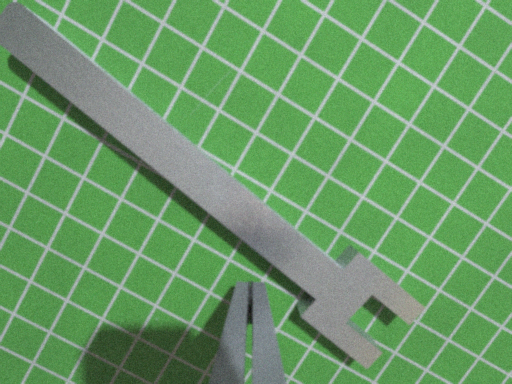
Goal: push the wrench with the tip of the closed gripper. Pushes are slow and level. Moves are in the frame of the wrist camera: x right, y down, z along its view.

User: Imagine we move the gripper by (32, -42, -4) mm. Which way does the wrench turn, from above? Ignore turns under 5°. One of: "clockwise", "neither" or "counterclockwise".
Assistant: counterclockwise

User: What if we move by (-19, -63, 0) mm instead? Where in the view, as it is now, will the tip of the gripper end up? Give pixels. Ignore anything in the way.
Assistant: (219, 188)
